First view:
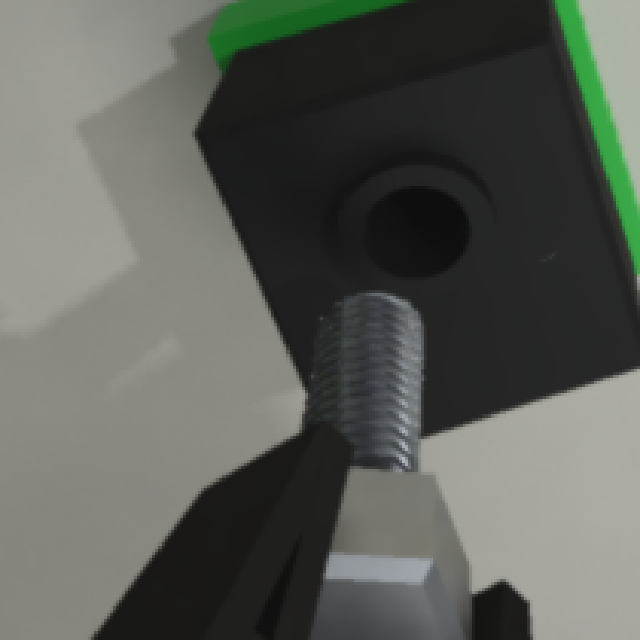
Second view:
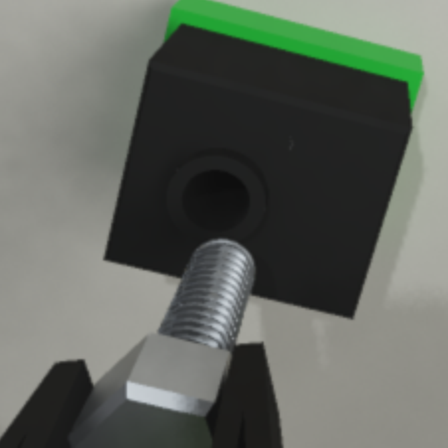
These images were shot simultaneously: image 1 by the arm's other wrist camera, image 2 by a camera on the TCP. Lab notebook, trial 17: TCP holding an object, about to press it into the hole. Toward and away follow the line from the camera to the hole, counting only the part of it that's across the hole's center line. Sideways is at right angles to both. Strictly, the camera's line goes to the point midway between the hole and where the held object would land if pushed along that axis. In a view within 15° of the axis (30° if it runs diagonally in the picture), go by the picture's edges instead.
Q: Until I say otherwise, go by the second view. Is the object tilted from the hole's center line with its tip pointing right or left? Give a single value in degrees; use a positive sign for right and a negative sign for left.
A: +1
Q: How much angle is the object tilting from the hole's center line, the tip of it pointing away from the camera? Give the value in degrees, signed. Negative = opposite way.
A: +2
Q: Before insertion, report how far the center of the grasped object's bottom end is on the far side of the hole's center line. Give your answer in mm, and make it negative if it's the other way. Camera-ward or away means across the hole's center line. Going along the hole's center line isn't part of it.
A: +5.9
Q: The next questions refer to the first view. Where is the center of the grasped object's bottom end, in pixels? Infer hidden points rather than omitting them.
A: (369, 334)
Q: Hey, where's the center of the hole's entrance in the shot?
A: (416, 233)
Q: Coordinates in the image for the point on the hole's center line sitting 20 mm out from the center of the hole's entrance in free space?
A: (405, 338)
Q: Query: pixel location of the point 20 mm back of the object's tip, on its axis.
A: (357, 459)
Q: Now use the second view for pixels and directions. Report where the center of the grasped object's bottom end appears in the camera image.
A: (222, 268)
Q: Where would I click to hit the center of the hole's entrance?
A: (216, 201)
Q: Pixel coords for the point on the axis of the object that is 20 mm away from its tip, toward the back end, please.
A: (195, 341)
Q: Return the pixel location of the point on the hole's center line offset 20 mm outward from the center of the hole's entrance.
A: (190, 264)
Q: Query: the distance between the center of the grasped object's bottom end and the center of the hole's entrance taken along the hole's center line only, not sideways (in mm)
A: 10.1
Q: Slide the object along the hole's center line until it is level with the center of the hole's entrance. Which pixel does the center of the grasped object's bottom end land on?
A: (233, 236)
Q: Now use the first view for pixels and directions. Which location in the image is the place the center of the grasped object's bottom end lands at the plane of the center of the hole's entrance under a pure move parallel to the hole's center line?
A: (377, 281)
